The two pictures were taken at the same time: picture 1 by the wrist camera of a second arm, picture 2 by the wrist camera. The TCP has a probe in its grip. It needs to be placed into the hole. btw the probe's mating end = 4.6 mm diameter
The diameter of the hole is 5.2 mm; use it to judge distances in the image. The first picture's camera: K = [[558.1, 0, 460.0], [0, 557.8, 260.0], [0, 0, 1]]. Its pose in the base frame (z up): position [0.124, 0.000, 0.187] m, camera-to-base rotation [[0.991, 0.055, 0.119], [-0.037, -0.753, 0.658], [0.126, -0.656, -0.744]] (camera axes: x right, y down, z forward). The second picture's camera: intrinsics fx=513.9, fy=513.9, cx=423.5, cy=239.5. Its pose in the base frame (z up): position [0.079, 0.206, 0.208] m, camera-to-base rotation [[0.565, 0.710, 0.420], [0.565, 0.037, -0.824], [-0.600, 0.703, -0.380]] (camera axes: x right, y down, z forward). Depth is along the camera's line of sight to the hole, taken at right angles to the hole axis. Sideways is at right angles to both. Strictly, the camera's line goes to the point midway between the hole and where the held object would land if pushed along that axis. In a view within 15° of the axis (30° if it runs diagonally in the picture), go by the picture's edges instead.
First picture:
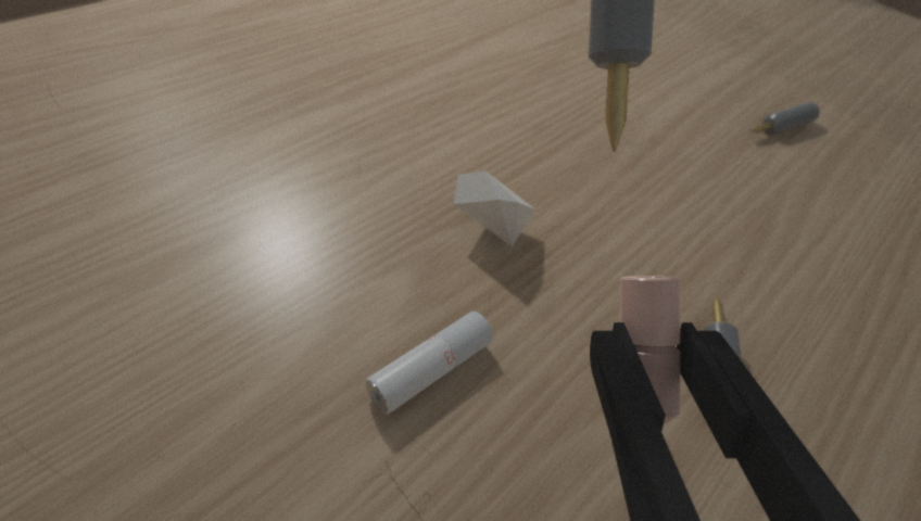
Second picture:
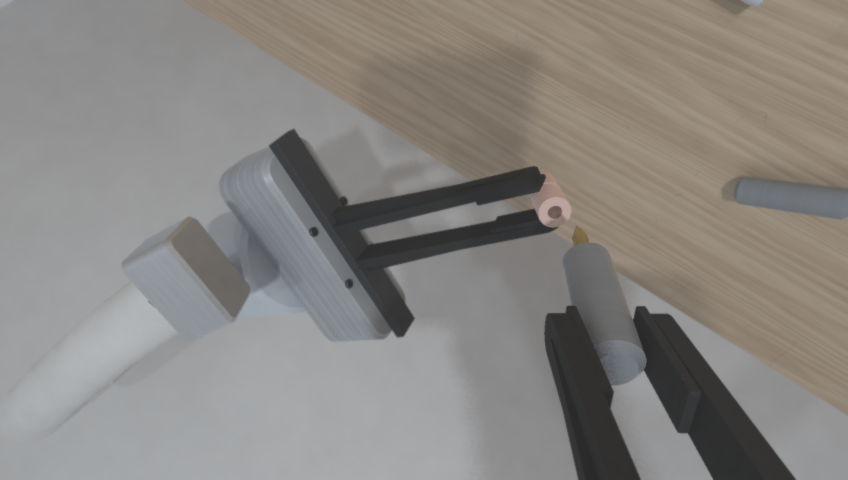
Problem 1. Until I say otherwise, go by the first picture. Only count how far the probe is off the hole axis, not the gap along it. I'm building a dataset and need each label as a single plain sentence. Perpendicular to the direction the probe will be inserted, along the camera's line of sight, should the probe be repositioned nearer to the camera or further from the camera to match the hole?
It should be repositioned nearer to the camera.
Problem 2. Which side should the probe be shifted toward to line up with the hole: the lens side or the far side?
the lens side
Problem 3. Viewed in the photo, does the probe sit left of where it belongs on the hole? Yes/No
Yes
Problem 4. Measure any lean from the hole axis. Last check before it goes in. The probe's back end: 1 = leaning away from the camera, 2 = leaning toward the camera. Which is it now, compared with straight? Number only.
2
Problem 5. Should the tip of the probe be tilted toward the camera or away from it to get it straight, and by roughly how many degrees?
Toward the camera, 7°
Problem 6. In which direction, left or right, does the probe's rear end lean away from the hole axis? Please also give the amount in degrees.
Right, 3 deg
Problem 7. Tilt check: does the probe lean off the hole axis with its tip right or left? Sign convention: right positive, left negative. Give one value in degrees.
-3
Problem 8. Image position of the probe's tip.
(614, 151)
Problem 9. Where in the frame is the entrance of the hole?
(649, 277)
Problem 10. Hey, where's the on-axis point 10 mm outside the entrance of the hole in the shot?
(649, 231)
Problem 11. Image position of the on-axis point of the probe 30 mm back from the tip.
(621, 10)
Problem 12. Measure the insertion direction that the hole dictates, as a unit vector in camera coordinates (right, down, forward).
[0.01, 1.00, 0.01]
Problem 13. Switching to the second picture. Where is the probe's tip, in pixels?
(576, 226)
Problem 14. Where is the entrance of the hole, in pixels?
(555, 212)
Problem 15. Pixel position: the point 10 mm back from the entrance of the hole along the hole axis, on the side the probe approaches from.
(561, 224)
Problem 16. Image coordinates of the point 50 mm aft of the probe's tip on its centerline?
(605, 331)
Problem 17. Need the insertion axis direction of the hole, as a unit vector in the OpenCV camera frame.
[0.01, -0.45, 0.89]
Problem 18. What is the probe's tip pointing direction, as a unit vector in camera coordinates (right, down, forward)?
[0.12, -0.52, 0.85]
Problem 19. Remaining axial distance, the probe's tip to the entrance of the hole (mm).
28 mm
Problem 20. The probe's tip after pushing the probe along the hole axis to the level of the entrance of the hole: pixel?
(557, 193)
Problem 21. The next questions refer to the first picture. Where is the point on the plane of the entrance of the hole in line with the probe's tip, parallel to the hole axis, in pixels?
(614, 276)
